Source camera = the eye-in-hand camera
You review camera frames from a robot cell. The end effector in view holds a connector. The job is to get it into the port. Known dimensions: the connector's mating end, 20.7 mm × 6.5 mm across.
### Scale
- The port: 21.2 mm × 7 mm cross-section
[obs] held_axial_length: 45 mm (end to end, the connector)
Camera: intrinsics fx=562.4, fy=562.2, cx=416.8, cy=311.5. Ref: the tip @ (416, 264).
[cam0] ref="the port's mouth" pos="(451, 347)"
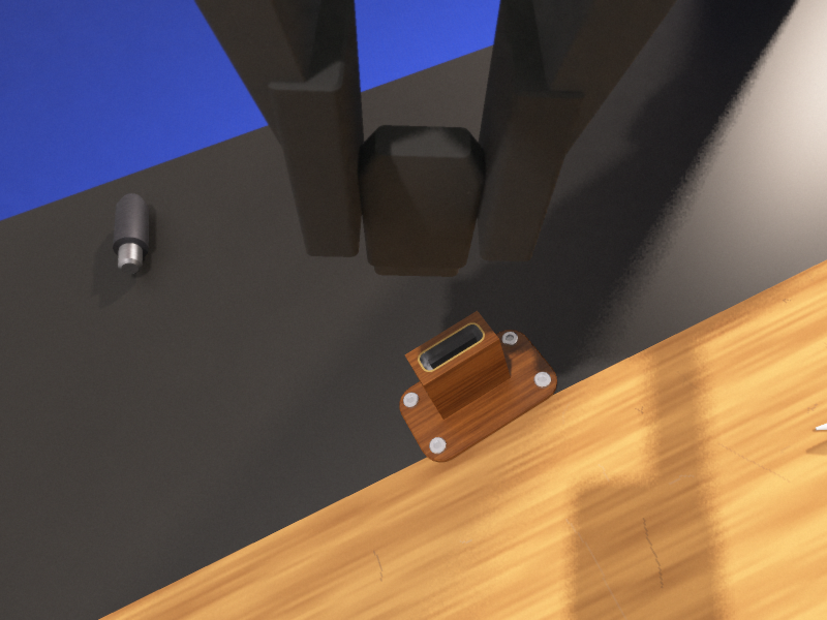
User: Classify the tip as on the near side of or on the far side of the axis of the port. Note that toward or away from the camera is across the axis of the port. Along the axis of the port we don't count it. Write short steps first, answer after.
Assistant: Tip at (416, 264), port at (451, 347)
Gap along the axis ≈ 45.6 mm
Pushed straight in, it lands at (455, 354)
Its miss has a component of 8.3 px to the near side
Scale that way ≈ 2.74 px/mm
Offset = 8.3 / 2.74 = 3.0 mm
=> near side

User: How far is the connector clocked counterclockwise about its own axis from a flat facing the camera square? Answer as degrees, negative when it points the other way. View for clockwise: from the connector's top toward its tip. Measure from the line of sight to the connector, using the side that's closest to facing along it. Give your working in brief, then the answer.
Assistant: Across its tip, its midline runs from (374, 263) to (458, 265)
Square to the camera, that would run from (374, 262) to (458, 266)
So it's rolled about 2° counterclockwise
=> 2

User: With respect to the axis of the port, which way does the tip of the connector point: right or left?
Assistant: left

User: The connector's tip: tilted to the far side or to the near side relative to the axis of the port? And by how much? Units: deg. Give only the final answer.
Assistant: far side, 16°

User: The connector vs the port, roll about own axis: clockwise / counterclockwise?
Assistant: clockwise

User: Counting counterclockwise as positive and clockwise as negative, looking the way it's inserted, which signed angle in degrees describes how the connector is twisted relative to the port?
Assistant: -30°
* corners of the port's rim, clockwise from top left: (417, 356), (474, 322), (485, 337), (427, 373)
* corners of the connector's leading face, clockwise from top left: (374, 251), (458, 254), (458, 277), (373, 275)
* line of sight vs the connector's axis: 28°
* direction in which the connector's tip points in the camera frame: [-0.03, 0.39, 0.92]
